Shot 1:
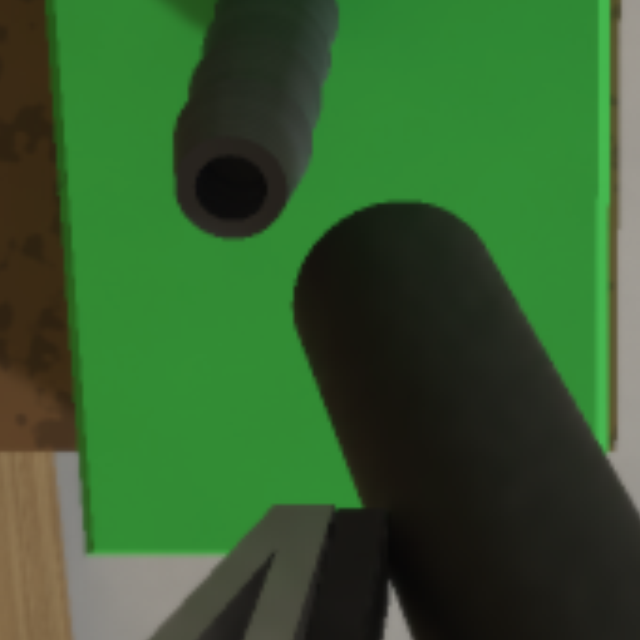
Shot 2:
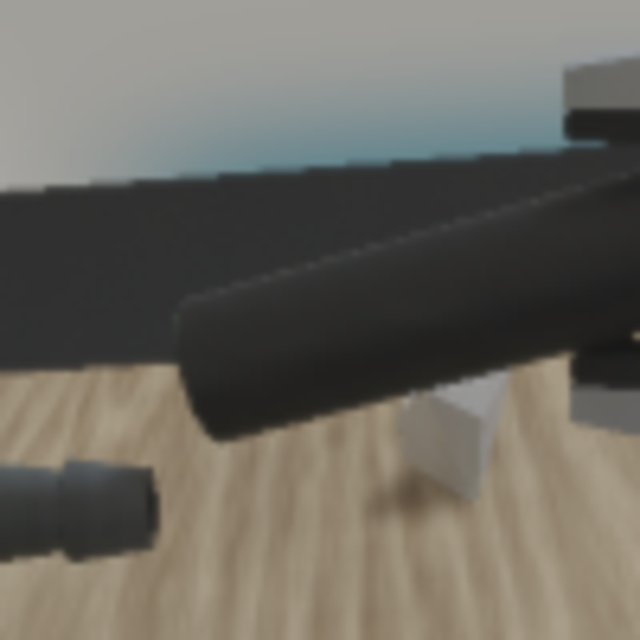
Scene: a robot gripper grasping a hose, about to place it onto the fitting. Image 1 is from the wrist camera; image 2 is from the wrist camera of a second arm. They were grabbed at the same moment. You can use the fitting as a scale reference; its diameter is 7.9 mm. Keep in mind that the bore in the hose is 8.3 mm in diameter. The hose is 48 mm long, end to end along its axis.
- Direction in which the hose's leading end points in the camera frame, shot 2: [-0.92, 0.22, 0.32]
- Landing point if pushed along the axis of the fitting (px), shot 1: (398, 263)
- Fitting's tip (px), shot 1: (230, 188)
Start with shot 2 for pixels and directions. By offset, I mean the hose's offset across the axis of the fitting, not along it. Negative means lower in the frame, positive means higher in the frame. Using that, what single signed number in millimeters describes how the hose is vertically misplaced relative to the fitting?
+10.0 mm
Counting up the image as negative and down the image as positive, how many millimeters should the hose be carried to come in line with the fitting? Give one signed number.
+10.0 mm
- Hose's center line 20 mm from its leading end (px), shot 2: (458, 302)
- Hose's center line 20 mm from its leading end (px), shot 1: (473, 462)
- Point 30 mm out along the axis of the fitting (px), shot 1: (154, 474)
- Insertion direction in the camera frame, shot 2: [-0.98, 0.02, 0.18]
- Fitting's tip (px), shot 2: (151, 508)
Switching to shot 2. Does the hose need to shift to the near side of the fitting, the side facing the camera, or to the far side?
near
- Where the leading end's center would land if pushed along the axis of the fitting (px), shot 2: (150, 374)
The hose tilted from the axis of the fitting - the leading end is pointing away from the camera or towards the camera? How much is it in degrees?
8 degrees away
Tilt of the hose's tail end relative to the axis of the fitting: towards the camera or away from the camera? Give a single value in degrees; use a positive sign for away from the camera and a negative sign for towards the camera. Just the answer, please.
-8
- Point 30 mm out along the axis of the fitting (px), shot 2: (559, 498)
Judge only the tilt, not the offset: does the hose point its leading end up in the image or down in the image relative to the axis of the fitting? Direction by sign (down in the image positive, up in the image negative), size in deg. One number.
12
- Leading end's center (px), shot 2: (200, 372)
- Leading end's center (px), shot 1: (394, 295)
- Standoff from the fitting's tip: 3.8 mm
